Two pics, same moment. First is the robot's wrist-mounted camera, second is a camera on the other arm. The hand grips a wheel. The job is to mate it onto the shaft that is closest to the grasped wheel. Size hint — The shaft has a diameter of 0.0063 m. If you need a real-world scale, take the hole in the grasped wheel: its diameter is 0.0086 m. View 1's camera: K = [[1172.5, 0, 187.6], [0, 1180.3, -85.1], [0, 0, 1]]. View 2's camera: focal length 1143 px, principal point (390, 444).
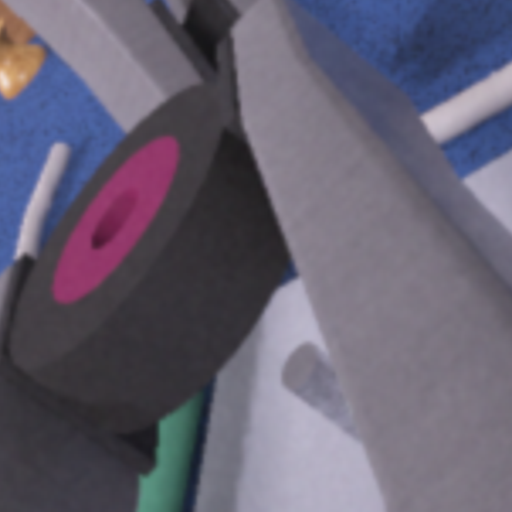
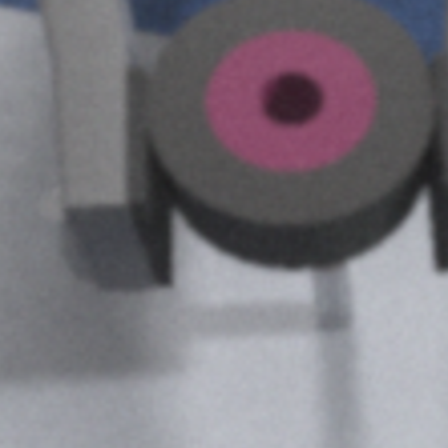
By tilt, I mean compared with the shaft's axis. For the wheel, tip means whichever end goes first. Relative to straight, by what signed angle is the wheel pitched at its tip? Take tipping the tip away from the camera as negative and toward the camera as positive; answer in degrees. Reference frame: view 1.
+4°
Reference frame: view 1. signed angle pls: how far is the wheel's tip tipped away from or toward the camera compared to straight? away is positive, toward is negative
-4°
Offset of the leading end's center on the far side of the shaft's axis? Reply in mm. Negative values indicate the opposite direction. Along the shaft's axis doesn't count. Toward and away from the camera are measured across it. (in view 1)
-5.1
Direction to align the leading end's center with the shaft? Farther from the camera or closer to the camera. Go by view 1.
farther
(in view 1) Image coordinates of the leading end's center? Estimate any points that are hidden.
(201, 282)
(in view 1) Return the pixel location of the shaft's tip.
(299, 365)
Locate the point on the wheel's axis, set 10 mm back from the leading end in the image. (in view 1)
(135, 232)
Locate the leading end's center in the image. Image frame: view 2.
(296, 156)
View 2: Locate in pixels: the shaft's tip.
(328, 256)
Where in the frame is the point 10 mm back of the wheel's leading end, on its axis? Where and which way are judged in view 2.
(292, 113)
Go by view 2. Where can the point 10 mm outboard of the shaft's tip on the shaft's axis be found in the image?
(324, 219)
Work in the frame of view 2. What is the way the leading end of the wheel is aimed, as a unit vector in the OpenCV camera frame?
[-0.02, 0.34, 0.94]
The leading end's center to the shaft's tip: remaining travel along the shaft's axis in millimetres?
19.8 mm
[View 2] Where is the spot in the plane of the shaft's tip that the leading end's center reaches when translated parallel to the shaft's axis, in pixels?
(308, 234)
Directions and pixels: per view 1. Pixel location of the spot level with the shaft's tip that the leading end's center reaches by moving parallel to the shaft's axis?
(321, 374)
